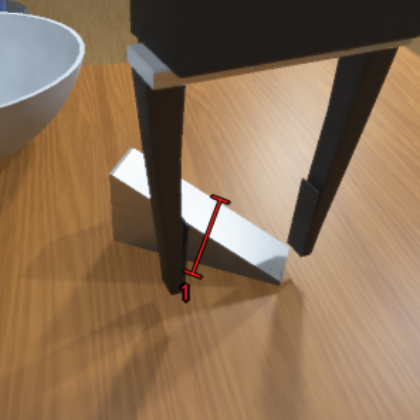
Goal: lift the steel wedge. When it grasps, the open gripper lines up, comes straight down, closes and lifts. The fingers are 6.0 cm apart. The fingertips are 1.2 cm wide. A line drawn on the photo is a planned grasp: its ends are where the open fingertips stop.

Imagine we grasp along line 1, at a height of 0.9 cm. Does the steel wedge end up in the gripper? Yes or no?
Yes
